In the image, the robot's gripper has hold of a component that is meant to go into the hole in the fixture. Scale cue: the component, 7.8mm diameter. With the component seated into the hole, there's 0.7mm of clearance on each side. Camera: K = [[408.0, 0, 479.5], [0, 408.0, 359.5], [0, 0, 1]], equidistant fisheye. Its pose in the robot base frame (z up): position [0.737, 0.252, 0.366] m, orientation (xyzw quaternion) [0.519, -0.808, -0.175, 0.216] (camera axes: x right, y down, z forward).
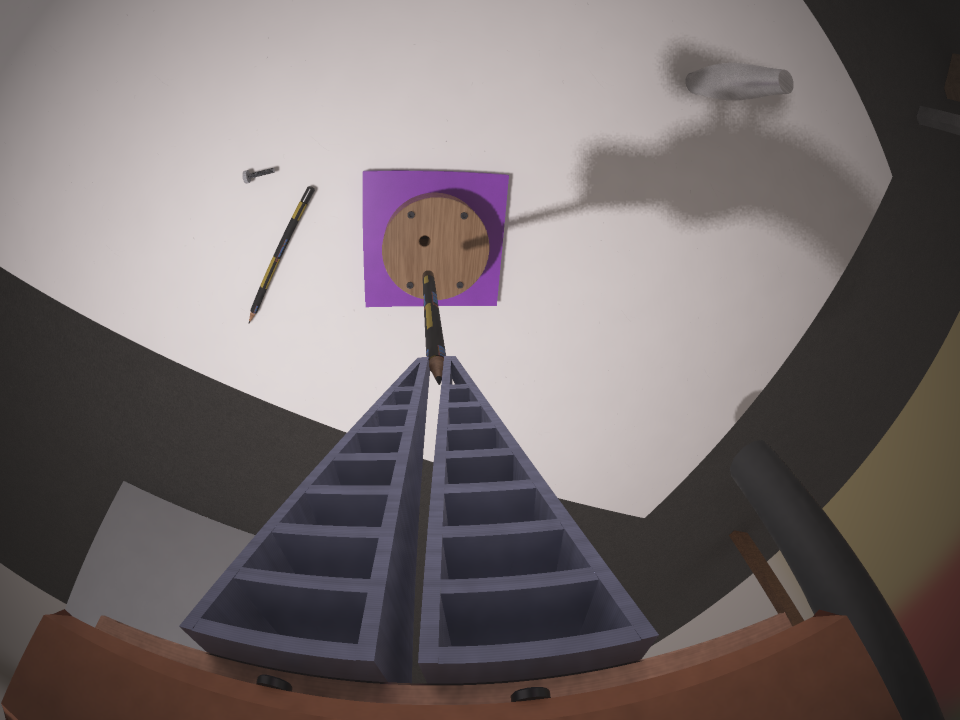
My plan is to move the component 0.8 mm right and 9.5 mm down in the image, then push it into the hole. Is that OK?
Not yet. That move goes the wrong way. Swing the component's back end 5° down in the image, pivoting on its leading end. Move the component 0.8 mm right and 9.5 mm up in the image. Then guide it straight in.

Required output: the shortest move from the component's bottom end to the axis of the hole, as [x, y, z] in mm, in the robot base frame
[8.5, -4.3, 0.0]

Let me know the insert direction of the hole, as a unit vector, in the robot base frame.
[0.00, 0.00, -1.00]

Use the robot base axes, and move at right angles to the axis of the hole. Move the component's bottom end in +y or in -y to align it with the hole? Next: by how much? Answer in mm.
-y, 4.3 mm

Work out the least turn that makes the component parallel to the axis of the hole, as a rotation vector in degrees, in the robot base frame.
[0, -5, 0]
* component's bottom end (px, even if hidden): (428, 275)
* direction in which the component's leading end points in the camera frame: [-0.14, -0.44, 0.89]
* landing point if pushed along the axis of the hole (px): (424, 252)
